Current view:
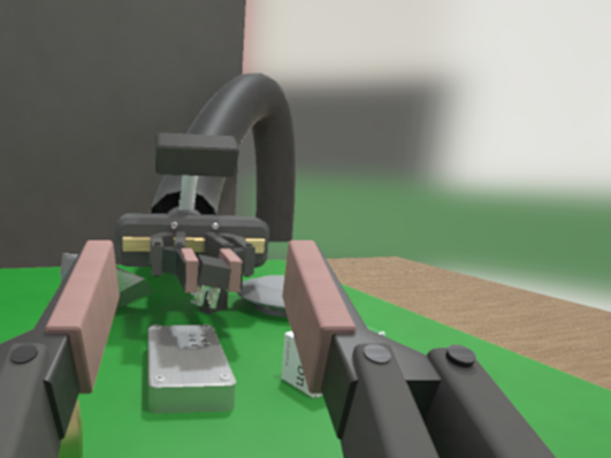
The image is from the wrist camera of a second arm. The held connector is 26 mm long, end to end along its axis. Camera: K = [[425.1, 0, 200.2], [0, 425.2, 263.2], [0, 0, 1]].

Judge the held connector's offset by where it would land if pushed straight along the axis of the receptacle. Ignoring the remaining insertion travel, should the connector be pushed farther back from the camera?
Yes.
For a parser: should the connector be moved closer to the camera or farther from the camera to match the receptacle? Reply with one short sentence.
It should be moved farther from the camera.
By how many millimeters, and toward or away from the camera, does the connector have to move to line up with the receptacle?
7.5 mm away from the camera.
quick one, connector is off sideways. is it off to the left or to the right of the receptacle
to the right
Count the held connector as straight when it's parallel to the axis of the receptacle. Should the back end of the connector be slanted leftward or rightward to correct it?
It should be slanted leftward.
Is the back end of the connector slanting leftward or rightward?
It slants rightward.
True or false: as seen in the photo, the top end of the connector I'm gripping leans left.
False
